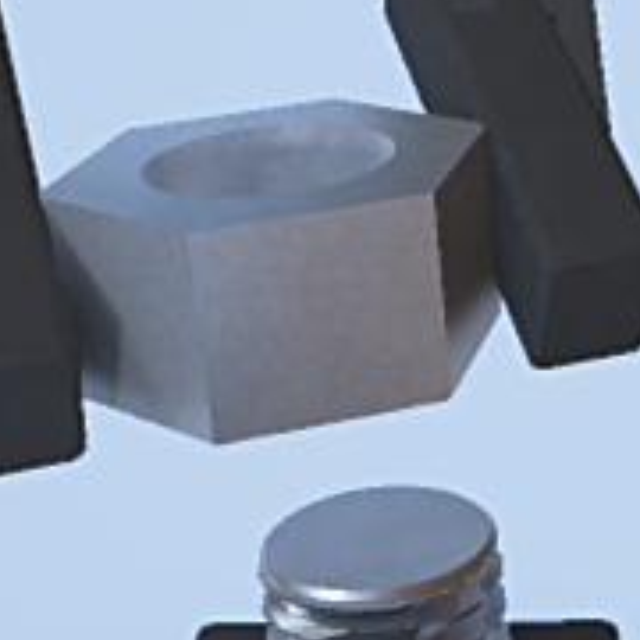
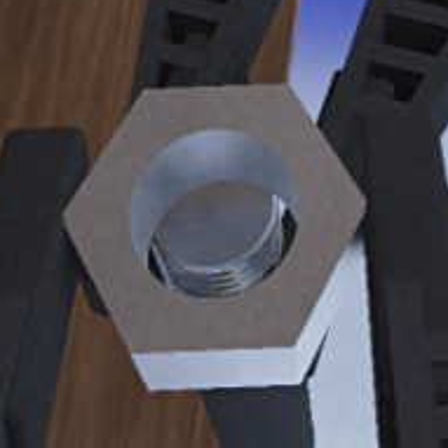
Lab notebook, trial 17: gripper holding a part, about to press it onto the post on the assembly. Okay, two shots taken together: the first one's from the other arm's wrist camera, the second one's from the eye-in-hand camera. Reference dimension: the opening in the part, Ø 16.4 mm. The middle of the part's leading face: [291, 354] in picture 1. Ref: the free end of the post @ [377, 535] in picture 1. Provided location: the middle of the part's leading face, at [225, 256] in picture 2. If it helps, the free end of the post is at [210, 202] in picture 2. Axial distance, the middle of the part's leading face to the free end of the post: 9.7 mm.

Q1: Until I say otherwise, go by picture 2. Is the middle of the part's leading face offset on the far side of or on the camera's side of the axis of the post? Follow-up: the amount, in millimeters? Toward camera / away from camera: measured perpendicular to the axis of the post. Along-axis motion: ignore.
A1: camera's side, 10 mm
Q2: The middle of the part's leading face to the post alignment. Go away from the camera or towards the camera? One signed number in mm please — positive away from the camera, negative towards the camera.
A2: 10
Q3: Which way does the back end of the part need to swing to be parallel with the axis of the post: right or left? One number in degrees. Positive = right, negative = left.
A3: 0
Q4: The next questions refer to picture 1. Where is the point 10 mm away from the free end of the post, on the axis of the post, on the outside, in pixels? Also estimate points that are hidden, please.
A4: [363, 392]
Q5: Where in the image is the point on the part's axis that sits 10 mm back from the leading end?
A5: [274, 211]
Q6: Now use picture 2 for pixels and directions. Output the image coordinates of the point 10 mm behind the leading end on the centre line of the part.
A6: [217, 223]
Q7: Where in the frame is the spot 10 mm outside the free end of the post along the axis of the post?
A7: [201, 169]
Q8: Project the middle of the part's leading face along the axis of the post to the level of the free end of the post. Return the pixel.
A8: [232, 284]
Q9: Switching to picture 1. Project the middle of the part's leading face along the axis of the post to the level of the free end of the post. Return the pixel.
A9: [306, 486]
